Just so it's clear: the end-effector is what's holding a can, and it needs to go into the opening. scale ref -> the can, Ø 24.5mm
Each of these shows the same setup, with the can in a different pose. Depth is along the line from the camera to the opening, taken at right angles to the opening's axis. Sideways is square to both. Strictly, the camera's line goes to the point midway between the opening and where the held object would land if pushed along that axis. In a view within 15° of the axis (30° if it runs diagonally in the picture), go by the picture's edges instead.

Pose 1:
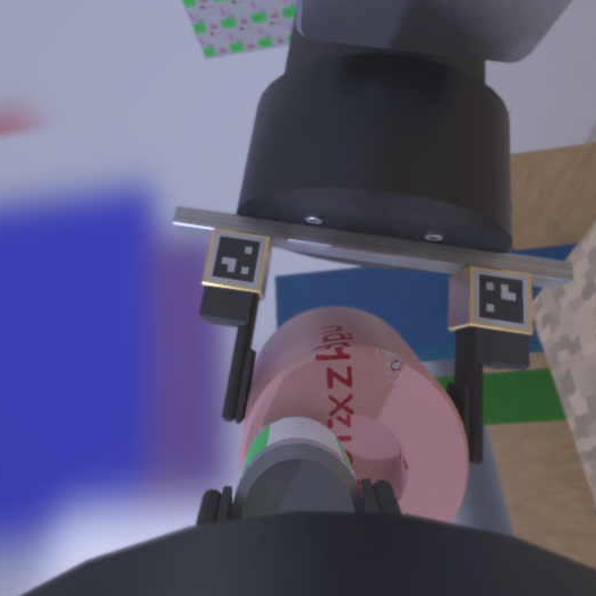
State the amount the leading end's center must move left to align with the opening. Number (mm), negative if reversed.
-13.2
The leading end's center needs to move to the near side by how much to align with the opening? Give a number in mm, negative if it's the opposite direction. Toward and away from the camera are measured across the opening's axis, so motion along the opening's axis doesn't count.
-4.1
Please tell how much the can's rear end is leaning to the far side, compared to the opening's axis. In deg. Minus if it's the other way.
-15
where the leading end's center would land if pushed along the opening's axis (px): [296, 462]

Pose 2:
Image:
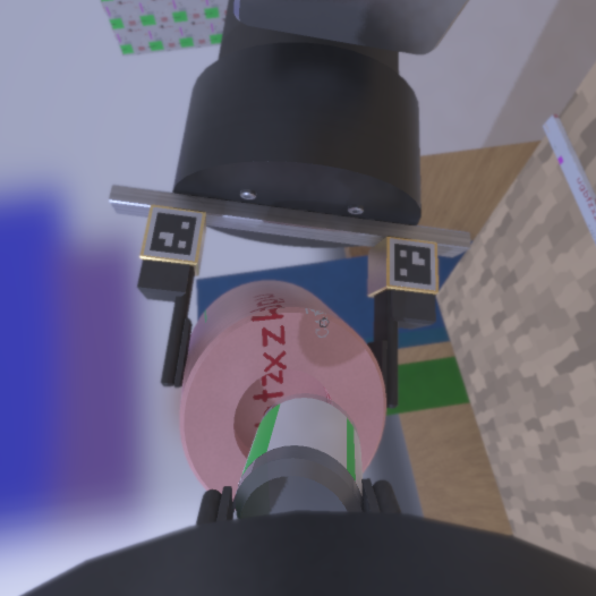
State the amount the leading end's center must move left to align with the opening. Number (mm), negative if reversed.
3.7
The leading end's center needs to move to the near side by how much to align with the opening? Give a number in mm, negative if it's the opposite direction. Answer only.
-0.6
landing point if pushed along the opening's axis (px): [296, 412]

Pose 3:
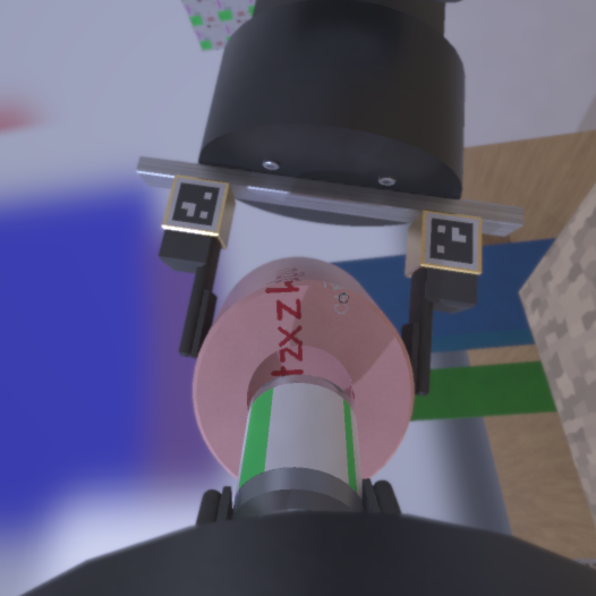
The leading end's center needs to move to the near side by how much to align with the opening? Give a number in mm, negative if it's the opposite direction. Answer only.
-2.2
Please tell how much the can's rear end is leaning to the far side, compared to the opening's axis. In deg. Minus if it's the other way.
23
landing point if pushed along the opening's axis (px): [300, 390]

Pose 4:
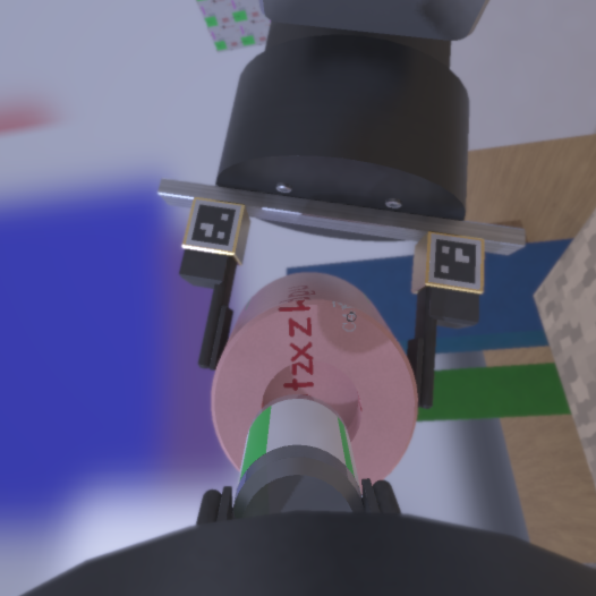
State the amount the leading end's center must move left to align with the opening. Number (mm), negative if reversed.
-3.7
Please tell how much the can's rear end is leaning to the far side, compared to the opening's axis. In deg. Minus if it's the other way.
0
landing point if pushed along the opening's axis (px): [297, 410]

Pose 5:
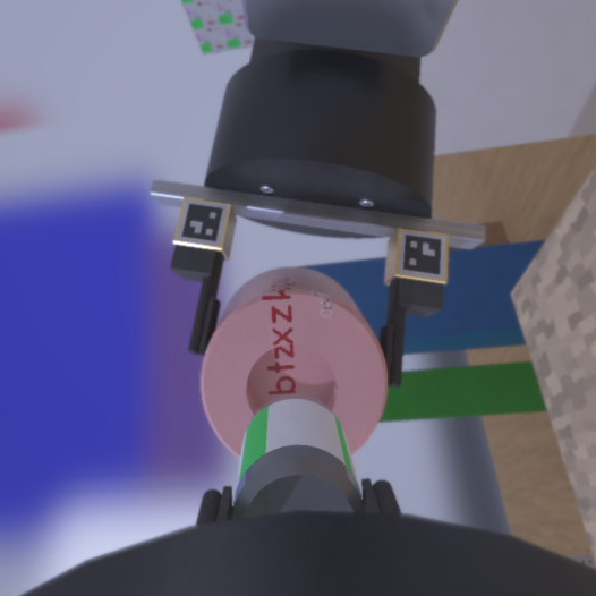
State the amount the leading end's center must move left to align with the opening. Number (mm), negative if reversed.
0.0
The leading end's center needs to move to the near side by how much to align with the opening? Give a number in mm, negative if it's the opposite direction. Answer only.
0.0
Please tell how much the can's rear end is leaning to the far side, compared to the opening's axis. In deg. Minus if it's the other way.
0
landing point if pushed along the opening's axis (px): [291, 389]
